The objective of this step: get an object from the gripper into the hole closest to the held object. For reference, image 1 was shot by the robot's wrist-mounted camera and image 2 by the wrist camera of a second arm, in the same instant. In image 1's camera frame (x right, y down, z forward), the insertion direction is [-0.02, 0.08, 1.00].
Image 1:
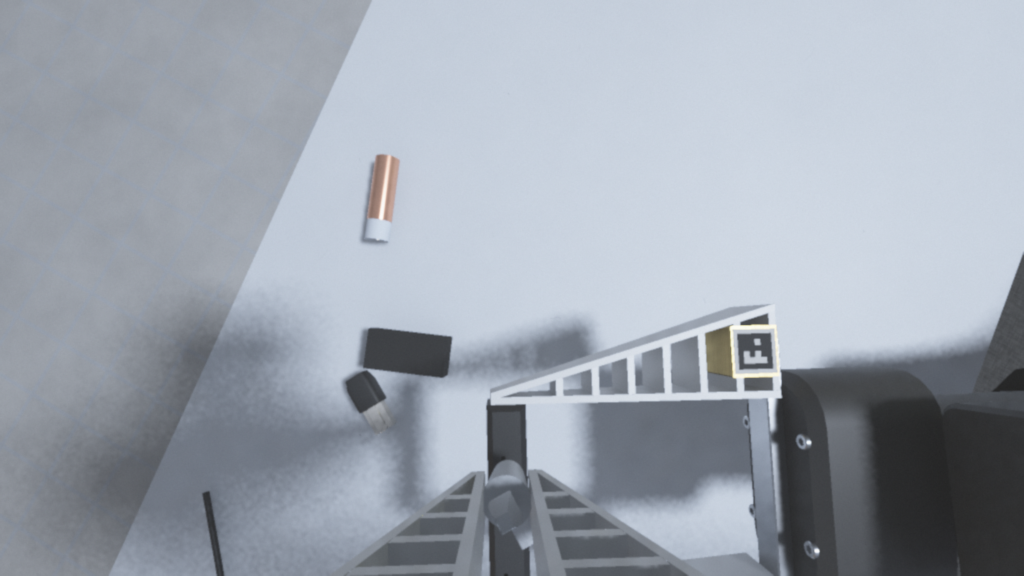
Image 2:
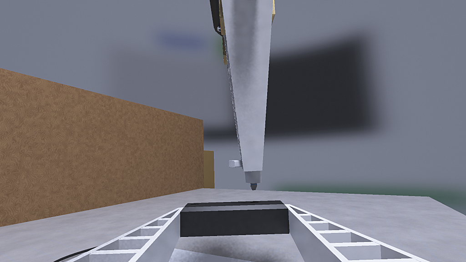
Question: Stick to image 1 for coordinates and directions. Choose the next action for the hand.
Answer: Turn the object 27 degrees clockwise, as seen from its back end. Move the object 1.7 mm left. Then push it straight in.
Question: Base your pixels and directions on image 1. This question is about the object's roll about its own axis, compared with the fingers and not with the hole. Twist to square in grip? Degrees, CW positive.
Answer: +27°
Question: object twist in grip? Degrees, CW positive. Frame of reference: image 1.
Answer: -27°
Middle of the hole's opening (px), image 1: (503, 464)
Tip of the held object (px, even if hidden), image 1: (508, 471)
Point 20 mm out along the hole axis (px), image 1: (503, 485)
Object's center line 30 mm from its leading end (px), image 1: (506, 508)
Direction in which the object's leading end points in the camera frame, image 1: [0.02, 0.09, 1.00]
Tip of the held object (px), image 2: (253, 190)
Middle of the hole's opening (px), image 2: (254, 202)
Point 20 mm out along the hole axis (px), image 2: (253, 169)
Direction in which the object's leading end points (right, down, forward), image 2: [0.01, 0.99, -0.12]
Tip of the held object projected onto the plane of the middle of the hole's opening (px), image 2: (254, 203)
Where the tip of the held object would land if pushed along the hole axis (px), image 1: (508, 464)
